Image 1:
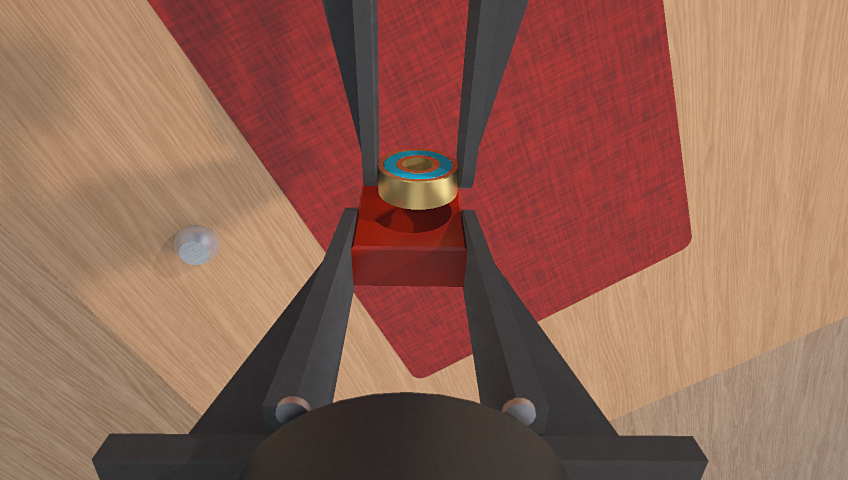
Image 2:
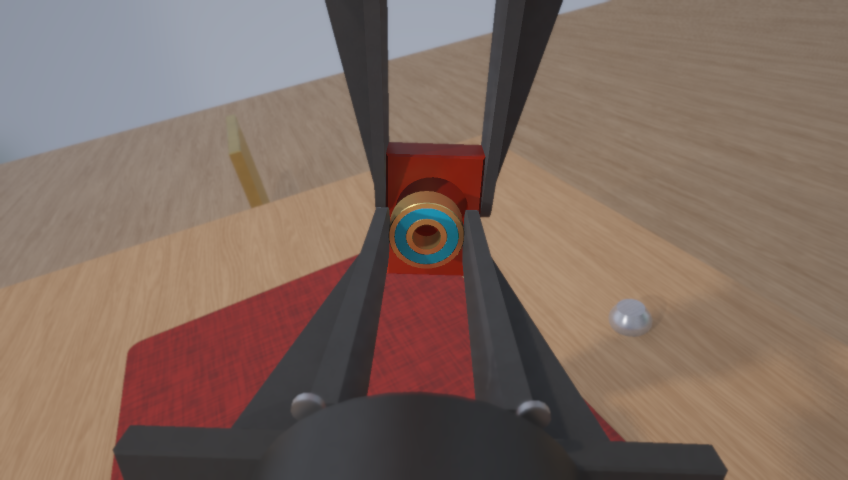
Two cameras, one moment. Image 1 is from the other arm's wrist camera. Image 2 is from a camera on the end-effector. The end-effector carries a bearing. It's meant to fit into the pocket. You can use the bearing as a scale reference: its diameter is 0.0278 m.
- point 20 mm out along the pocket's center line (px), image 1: [412, 159]
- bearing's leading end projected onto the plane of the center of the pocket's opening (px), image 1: [417, 207]
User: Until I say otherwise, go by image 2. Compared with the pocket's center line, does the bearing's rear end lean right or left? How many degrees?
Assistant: right, 0.7°
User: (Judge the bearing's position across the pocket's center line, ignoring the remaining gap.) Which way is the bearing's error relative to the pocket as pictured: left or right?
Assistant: Left
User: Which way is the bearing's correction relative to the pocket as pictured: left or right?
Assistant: Right
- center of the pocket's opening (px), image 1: [411, 210]
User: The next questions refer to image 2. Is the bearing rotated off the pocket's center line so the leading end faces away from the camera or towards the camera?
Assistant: towards
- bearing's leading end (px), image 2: [426, 224]
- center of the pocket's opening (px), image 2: [431, 211]
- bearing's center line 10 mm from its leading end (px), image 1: [418, 163]
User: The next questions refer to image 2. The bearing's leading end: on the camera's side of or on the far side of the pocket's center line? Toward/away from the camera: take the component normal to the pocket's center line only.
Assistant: far side
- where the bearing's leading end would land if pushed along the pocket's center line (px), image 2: [426, 216]
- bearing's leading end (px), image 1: [417, 190]
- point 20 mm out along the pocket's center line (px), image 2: [432, 234]
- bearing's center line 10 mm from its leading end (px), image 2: [426, 237]
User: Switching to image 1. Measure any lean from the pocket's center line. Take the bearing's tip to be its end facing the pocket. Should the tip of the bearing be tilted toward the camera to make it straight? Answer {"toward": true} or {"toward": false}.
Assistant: {"toward": false}
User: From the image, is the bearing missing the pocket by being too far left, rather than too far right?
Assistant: No
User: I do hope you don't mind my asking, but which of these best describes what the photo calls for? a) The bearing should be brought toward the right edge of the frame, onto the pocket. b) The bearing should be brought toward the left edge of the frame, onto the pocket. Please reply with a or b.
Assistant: b
